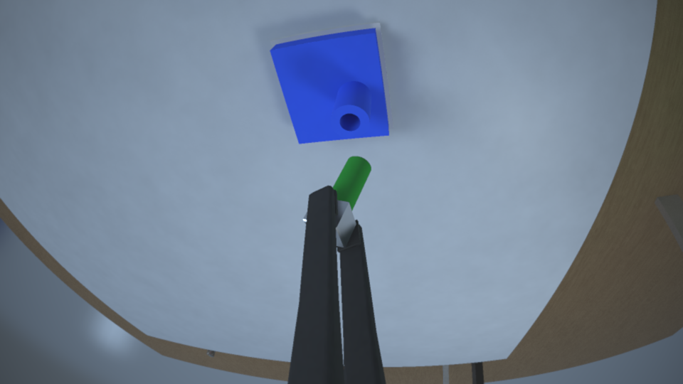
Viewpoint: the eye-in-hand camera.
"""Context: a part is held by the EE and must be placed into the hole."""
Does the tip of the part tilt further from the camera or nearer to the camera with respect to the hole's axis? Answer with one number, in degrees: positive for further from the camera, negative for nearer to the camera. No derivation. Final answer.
-11

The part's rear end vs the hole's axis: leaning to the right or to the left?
Left

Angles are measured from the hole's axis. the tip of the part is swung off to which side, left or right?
right

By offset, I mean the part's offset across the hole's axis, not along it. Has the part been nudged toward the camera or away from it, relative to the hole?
Toward it

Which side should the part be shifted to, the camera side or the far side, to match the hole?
The far side, 6.1 mm.
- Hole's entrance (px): [349, 122]
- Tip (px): [360, 164]
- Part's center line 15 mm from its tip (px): [348, 187]
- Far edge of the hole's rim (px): [348, 131]
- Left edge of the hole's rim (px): [339, 121]
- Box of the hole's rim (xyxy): [339, 113, 360, 131]
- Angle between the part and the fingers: 29°
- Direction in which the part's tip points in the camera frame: [0.38, -0.74, 0.55]
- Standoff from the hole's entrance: 46.5 mm
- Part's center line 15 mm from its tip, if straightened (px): [357, 185]
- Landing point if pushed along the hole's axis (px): [364, 115]
